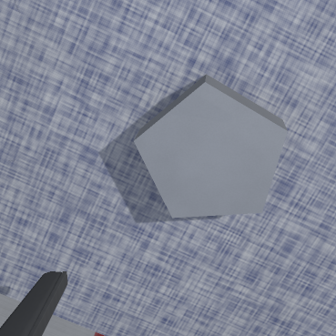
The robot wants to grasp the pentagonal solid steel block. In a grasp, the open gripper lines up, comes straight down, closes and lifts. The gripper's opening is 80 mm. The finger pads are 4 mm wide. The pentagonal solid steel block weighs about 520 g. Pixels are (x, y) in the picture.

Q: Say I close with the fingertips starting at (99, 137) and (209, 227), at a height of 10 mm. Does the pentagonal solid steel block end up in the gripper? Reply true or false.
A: false
